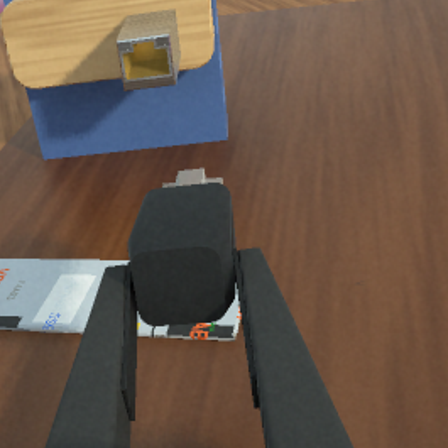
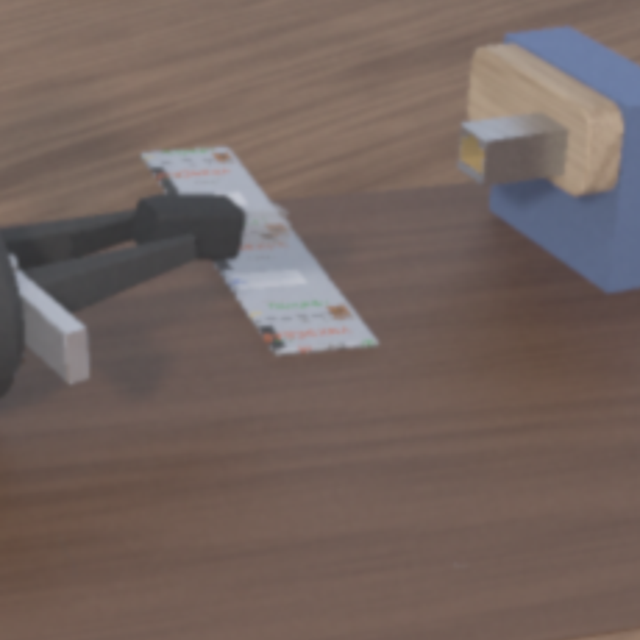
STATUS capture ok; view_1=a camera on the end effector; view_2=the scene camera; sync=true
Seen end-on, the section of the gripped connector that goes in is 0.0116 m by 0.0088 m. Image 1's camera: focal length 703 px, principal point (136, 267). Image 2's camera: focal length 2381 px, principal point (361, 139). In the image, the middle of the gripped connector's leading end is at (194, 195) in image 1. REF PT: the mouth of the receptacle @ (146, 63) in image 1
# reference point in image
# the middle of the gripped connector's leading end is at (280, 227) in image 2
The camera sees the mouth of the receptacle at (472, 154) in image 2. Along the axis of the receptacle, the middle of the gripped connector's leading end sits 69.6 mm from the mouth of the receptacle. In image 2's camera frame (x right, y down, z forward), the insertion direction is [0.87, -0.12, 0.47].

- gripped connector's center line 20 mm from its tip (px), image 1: (188, 234)
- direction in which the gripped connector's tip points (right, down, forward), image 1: [0.13, -0.42, 0.90]
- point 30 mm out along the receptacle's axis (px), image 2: (381, 167)
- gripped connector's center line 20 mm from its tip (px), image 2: (214, 226)
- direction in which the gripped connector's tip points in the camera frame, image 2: [0.86, 0.03, 0.52]
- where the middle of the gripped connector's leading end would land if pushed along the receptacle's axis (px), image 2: (498, 193)
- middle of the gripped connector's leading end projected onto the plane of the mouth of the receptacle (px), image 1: (203, 78)
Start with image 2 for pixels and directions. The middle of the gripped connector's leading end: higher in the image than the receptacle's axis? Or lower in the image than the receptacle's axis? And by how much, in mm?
12.1 mm lower
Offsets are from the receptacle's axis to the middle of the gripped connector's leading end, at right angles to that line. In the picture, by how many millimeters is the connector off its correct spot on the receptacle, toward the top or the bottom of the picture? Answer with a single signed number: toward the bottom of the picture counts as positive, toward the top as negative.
+12.1 mm
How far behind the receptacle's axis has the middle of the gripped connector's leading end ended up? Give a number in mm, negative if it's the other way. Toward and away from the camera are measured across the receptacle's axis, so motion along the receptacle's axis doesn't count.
-11.2
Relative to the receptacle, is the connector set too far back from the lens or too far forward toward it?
Too far forward toward the lens, 11.2 mm.
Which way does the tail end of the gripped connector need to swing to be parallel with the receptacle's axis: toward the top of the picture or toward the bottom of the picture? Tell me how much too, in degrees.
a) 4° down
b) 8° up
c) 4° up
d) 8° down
d
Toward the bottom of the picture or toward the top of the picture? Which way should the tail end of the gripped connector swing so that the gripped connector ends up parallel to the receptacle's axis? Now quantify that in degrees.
8° down
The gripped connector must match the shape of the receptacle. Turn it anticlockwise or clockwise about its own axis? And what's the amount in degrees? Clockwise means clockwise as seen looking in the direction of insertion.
1° clockwise
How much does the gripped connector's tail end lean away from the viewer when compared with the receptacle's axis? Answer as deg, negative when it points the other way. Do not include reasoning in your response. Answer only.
-4
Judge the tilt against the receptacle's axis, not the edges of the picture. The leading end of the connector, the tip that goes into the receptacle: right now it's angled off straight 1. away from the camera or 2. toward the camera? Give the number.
1
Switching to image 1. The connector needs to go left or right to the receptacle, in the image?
Left
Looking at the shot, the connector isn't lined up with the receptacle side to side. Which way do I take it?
Left
